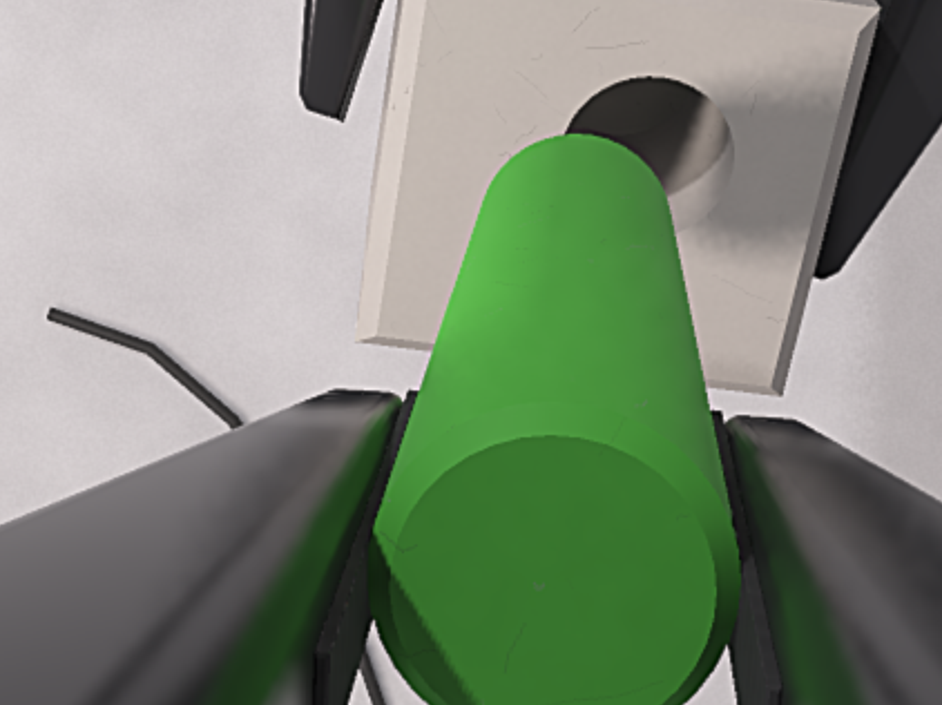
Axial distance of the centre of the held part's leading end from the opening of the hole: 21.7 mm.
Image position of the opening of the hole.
[646, 159]

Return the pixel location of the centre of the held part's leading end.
[575, 227]

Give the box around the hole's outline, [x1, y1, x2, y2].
[559, 76, 734, 239]

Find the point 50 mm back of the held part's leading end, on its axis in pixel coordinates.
[566, 372]

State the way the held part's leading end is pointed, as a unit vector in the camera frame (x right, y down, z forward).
[0.05, -0.21, 0.98]

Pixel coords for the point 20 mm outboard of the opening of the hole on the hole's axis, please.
[666, 235]

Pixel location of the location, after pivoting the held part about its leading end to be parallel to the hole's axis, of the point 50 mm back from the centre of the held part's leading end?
[618, 511]

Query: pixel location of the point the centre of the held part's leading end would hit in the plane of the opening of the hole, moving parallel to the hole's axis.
[562, 145]

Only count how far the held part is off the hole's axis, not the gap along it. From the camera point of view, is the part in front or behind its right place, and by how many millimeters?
In front, 3.6 mm

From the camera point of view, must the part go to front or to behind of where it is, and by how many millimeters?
To behind, 3.6 mm

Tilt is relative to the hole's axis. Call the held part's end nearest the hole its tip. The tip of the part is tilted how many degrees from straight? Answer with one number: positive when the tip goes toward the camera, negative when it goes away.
-13.0°

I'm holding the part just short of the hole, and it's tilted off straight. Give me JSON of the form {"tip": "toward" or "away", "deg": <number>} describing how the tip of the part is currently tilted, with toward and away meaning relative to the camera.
{"tip": "away", "deg": 13.0}

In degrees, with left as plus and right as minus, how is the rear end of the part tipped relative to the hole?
+1.7°

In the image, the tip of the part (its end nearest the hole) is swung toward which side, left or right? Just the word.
right

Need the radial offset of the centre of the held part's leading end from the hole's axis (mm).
9.2 mm
